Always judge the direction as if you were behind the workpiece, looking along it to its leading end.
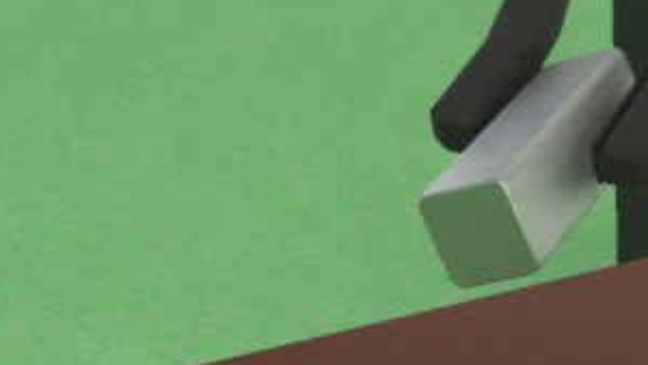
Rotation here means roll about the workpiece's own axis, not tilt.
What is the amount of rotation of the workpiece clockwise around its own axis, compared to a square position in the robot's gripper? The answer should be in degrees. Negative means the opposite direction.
23

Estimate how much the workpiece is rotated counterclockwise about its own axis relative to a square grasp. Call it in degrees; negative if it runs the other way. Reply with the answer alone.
-23
